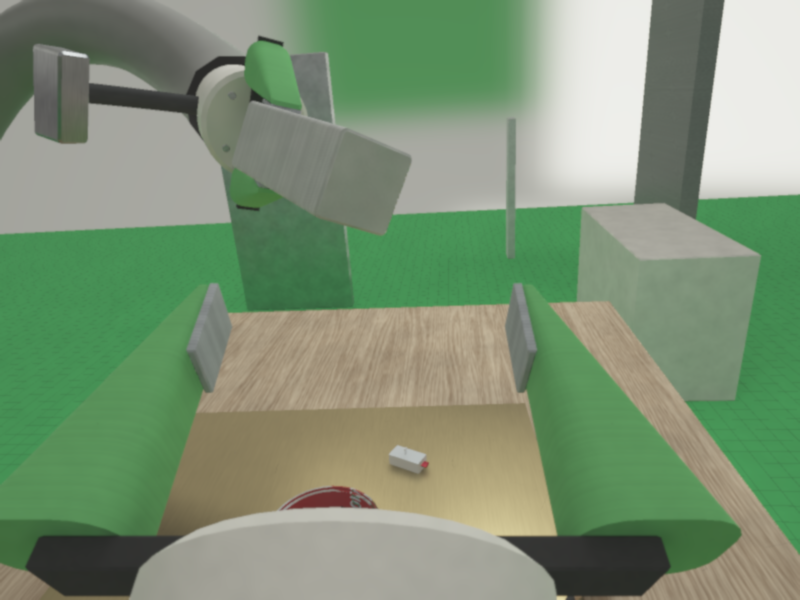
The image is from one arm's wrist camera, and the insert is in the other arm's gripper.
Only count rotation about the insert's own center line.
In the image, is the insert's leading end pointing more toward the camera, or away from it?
toward

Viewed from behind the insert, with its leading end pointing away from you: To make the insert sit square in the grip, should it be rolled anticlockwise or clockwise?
clockwise
